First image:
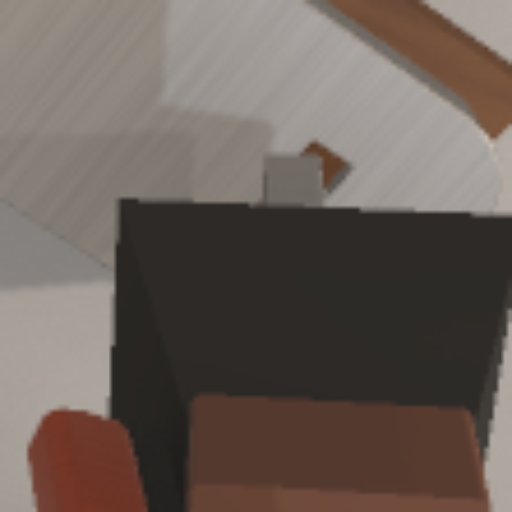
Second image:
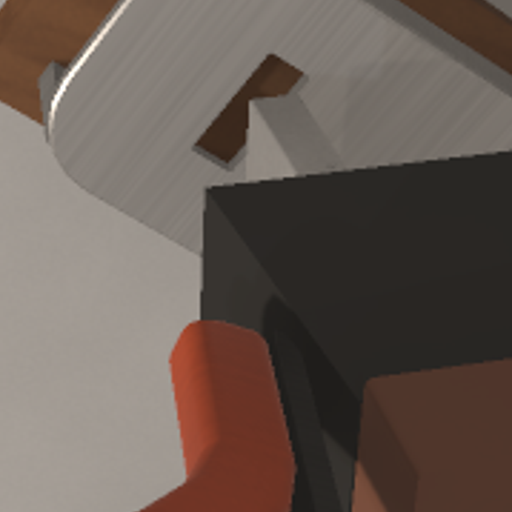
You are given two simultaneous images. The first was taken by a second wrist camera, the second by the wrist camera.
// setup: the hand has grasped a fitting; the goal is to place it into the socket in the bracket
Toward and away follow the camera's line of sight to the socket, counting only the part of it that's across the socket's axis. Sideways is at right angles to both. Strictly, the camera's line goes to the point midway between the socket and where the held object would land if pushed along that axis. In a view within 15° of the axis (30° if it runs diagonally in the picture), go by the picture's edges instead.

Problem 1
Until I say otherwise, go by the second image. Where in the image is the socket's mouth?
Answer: (250, 113)

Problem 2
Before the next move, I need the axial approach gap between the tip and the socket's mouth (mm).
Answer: 5.6

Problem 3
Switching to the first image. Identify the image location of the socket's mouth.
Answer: (289, 203)

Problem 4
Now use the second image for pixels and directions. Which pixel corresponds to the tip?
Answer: (269, 151)

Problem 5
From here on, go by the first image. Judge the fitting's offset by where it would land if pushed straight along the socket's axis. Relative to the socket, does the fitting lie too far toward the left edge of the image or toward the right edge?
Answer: It lies too far toward the left edge.

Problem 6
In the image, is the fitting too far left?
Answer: Yes

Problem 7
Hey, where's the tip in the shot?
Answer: (286, 213)

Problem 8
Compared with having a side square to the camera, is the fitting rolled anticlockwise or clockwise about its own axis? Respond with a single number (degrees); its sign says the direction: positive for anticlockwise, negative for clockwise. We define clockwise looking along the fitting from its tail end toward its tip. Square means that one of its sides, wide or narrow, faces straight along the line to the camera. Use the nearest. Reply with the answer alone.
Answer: -9

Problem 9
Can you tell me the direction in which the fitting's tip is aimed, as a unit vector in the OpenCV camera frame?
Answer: [0.14, -0.51, 0.85]

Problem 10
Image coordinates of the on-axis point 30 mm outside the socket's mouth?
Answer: (345, 348)

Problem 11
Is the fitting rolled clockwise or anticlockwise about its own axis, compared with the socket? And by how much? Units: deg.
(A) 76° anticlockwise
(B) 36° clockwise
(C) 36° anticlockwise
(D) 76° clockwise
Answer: C

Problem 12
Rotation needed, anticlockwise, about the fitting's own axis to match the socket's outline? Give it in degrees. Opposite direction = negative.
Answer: -36

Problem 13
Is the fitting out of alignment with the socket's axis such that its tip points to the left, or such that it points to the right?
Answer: right

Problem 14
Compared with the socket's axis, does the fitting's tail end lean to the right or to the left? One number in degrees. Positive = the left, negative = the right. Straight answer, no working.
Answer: 7

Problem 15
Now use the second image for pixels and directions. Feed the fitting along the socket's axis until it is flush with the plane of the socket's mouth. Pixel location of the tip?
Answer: (261, 126)

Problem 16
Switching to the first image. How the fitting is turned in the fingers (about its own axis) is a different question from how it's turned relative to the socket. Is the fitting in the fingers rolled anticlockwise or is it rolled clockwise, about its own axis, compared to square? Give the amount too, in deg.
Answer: 22° anticlockwise

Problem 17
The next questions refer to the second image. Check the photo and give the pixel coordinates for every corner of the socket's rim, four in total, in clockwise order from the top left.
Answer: (270, 51), (311, 77), (230, 173), (190, 149)

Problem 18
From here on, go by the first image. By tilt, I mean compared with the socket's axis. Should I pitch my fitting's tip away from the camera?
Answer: No.

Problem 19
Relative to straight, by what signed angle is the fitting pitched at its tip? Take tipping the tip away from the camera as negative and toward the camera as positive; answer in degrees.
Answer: -3°

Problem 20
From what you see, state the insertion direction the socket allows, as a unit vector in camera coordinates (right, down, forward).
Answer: [0.00, -0.52, 0.85]

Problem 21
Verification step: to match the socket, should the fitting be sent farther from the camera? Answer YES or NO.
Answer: YES

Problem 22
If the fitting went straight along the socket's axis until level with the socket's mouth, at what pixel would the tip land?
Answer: (277, 189)

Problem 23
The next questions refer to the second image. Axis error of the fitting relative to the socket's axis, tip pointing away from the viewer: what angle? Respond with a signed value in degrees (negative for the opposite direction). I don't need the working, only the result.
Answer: -3
